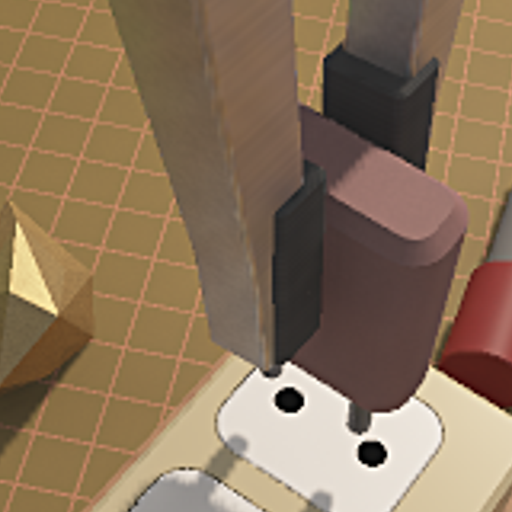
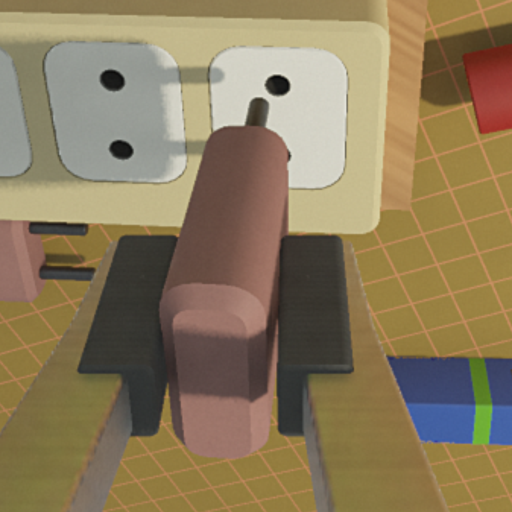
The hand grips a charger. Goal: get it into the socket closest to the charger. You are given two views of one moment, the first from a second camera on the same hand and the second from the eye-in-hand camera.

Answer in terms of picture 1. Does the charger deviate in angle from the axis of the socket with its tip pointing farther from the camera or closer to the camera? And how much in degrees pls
Farther, 1°
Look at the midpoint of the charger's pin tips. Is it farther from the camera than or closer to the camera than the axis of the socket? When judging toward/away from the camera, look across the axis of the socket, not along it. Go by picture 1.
Closer
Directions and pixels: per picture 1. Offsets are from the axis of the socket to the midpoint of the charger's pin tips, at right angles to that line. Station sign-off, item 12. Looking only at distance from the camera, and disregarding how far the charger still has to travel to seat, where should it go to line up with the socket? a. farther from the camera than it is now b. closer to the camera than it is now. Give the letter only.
a
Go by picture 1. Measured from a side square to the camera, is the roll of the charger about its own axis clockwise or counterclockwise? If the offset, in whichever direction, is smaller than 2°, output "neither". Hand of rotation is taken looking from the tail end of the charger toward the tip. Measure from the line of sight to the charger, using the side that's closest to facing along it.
Clockwise
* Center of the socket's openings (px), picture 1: [330, 426]
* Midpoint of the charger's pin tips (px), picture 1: [314, 397]
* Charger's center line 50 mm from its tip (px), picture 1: [334, 216]
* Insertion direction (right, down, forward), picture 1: [-0.07, 0.46, 0.88]
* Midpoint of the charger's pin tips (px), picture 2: [260, 142]
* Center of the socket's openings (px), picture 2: [278, 121]
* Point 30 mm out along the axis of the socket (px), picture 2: [265, 209]
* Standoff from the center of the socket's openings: 11.7 mm
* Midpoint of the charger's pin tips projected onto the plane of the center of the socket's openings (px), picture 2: [265, 111]
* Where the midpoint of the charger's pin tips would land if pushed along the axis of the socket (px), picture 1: [310, 429]
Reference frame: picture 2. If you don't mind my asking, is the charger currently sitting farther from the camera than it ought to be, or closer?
closer
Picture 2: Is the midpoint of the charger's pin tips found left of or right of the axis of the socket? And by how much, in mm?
Left, 3.1 mm
